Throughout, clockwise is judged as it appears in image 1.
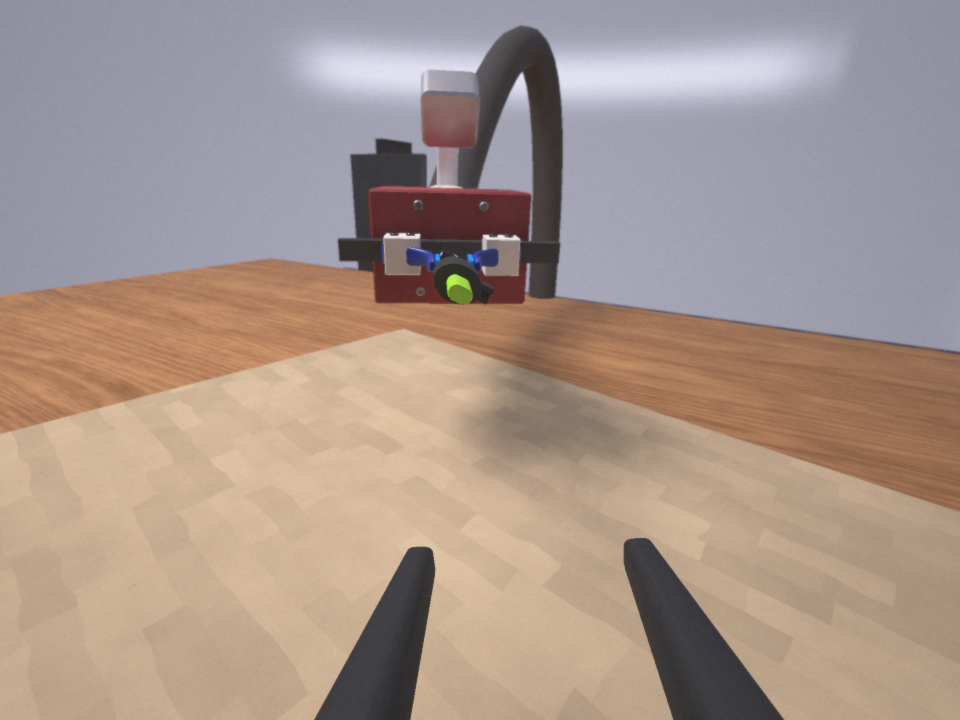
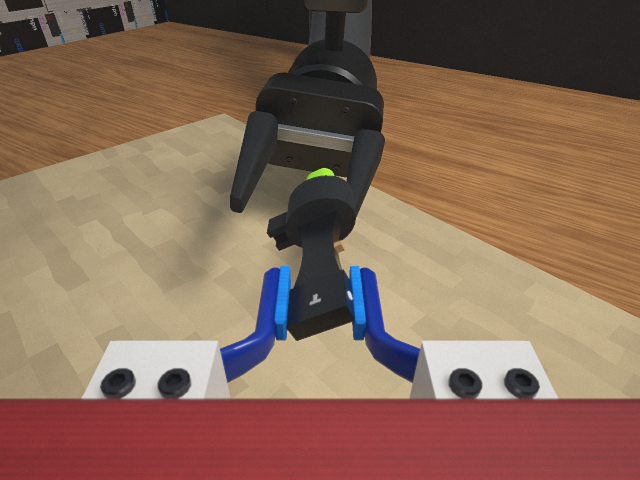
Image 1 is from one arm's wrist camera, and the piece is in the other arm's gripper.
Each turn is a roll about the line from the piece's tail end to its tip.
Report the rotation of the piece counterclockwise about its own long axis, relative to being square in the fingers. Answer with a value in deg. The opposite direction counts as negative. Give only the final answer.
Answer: -27
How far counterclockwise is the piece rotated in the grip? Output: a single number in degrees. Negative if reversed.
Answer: -27
